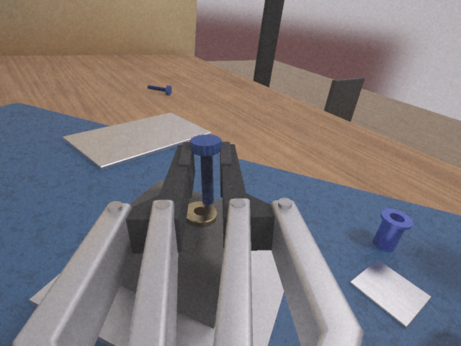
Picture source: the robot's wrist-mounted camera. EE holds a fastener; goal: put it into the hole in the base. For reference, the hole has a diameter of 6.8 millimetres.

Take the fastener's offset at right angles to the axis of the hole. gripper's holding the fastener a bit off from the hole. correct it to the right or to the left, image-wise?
to the left
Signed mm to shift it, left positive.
3.4 mm
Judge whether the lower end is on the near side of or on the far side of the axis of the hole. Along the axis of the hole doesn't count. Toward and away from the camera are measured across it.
Far side
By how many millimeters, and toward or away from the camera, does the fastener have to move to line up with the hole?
5.3 mm toward the camera.
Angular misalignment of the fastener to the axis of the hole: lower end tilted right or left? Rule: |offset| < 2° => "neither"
Right
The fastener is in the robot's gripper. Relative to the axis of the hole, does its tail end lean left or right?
Left
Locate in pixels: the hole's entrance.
(200, 211)
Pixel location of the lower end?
(208, 202)
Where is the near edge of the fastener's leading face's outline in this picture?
(207, 205)
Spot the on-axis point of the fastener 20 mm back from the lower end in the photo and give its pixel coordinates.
(206, 167)
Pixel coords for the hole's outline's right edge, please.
(207, 211)
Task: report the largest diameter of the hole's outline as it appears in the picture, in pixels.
14
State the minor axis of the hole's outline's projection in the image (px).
8
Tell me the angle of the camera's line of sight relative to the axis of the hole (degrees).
52
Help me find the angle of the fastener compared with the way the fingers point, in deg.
91
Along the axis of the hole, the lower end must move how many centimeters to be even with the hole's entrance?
0.17 cm
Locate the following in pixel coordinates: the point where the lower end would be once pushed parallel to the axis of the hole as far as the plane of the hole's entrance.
(207, 205)
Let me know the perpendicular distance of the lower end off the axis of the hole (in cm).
0.63
